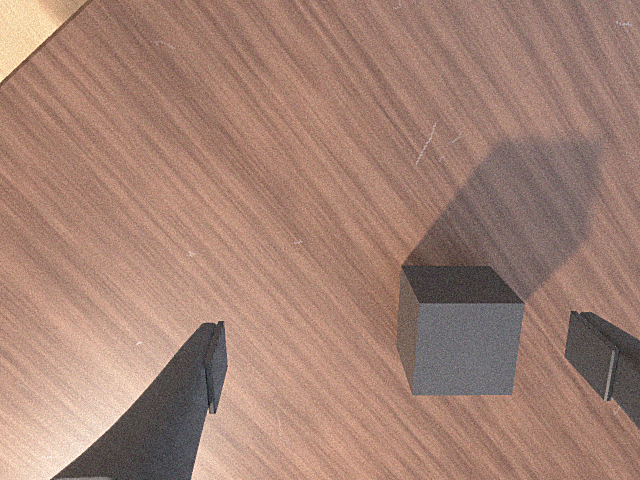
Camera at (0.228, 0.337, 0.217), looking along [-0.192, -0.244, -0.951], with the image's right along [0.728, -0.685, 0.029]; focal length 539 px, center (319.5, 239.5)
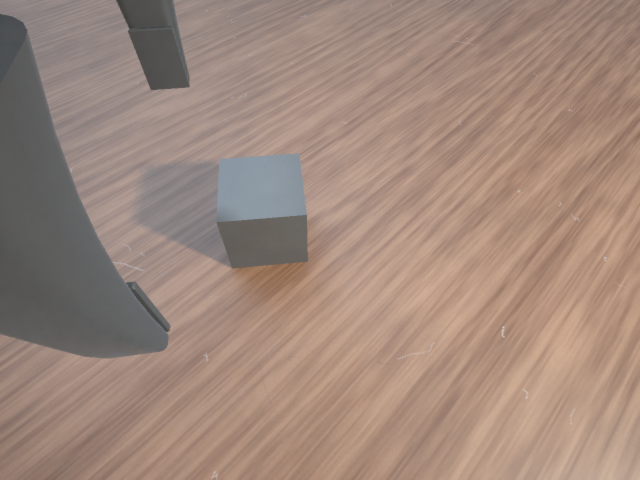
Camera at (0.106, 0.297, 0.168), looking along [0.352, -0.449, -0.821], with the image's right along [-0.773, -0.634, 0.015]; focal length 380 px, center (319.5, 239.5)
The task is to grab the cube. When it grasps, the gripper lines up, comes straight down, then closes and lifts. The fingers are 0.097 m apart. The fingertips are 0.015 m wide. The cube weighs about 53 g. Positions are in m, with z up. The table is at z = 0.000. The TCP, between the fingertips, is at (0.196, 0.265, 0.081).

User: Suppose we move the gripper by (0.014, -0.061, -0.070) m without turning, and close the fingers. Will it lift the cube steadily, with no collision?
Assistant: Yes.
